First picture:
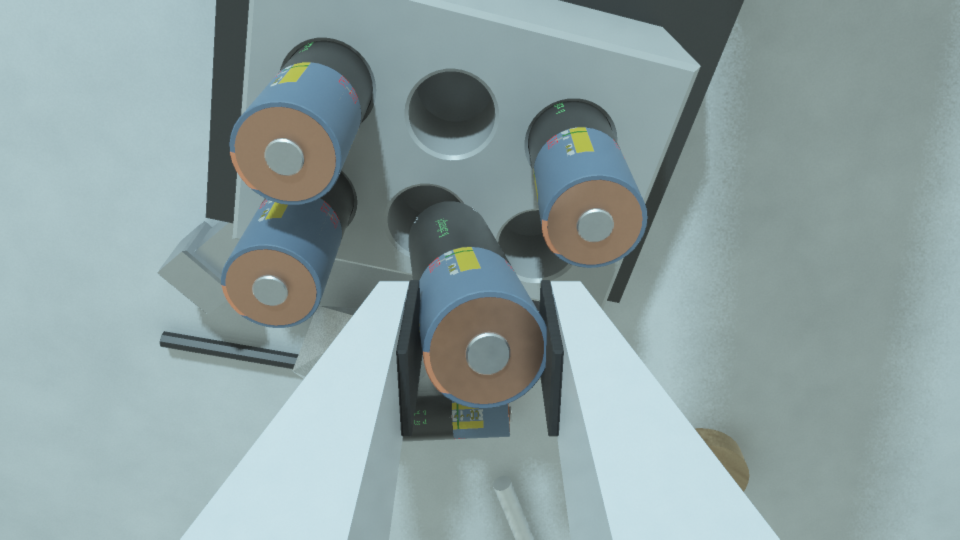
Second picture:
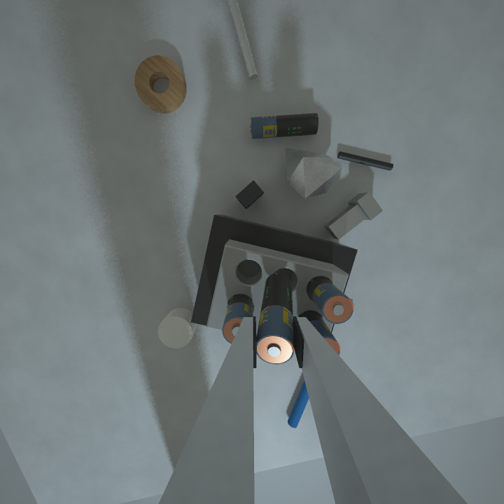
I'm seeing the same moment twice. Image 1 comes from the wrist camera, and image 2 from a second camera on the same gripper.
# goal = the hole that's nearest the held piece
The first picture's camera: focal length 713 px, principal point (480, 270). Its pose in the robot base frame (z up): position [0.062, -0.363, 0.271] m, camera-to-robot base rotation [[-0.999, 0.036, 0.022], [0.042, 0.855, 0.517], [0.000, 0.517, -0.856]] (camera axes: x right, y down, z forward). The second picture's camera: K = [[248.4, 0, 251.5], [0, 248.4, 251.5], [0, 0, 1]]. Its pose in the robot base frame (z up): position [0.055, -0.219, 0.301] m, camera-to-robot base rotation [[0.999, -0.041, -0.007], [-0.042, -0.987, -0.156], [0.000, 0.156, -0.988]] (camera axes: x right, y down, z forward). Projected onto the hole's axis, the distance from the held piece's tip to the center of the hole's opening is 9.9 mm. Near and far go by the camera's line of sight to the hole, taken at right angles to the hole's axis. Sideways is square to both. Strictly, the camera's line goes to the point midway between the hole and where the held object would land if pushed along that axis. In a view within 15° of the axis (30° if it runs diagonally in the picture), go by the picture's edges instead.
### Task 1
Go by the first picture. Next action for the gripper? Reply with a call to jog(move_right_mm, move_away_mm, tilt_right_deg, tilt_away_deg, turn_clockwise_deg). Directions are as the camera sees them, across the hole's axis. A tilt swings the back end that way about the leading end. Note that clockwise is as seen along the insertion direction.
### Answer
jog(-6.3, 0.8, -6, 15, 0)

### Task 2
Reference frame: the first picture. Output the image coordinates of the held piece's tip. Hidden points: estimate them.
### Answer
(449, 241)

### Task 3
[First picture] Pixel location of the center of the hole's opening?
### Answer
(427, 223)

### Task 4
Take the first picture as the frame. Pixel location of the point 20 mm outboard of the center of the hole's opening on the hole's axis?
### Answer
(422, 261)

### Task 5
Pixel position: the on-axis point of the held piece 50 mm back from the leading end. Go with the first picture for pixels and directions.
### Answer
(472, 309)

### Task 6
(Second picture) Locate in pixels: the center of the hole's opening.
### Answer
(284, 281)

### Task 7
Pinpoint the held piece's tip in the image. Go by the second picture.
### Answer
(278, 284)

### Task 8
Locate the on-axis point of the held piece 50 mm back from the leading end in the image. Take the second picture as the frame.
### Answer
(275, 325)

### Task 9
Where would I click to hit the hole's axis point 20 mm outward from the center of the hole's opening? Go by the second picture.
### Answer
(288, 288)

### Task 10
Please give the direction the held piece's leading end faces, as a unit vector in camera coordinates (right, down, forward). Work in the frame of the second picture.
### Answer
[0.13, -0.38, 0.91]

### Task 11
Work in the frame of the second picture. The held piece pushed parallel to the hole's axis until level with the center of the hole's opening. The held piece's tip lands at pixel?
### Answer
(277, 281)

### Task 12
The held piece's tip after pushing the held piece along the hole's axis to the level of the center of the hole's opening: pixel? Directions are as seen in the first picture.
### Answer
(450, 223)
